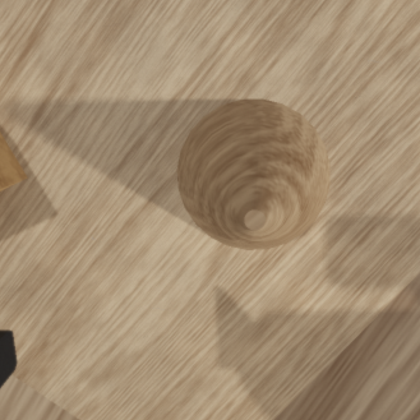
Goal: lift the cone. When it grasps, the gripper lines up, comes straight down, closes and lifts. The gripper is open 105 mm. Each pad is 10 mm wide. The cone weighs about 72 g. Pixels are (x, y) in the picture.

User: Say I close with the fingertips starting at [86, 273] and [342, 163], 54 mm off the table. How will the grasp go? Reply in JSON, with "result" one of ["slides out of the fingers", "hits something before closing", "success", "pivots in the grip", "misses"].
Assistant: {"result": "success"}
